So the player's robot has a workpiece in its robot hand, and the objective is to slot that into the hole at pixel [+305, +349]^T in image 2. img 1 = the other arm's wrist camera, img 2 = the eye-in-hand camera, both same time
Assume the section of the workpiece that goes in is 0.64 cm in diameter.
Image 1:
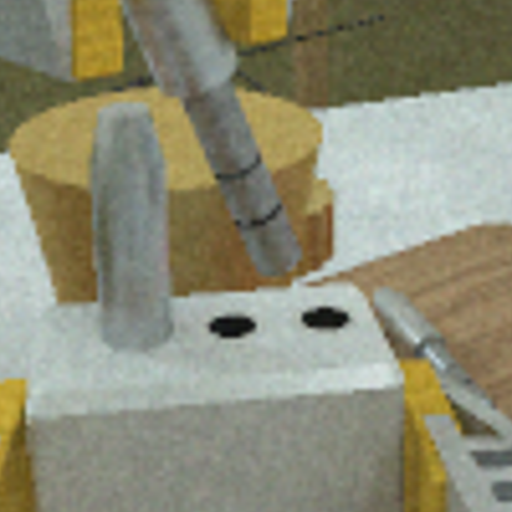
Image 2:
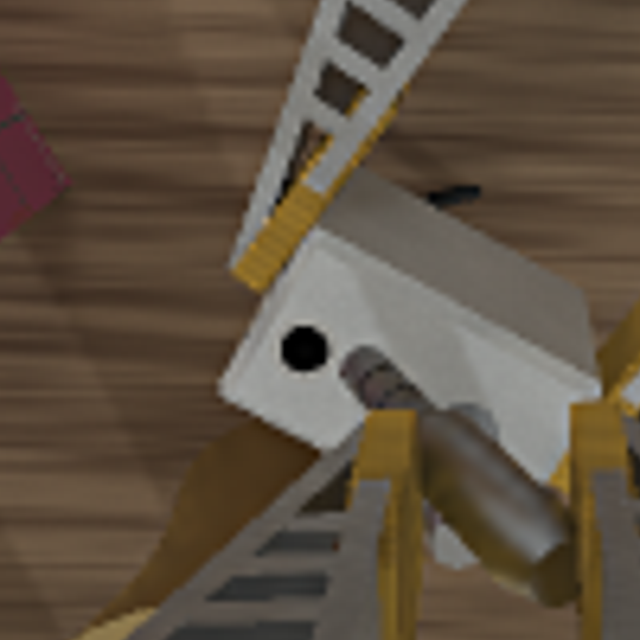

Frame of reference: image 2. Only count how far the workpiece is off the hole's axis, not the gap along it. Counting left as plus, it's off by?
-8.0 mm

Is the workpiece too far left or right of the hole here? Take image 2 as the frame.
right

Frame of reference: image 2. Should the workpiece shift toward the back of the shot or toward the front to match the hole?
Toward the back

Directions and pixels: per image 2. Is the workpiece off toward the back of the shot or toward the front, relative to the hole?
Toward the front

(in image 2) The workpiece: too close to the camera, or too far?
Too close

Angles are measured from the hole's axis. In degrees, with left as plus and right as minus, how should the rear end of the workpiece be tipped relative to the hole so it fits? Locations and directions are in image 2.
+22°

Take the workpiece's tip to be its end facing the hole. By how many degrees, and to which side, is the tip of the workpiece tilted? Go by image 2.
22° to the left

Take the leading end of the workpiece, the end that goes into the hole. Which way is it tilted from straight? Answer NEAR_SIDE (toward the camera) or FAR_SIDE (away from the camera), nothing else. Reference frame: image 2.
FAR_SIDE

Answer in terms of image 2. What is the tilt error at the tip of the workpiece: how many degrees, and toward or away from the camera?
8° away from the camera

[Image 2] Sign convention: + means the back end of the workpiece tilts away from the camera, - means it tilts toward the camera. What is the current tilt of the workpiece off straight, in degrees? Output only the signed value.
-8
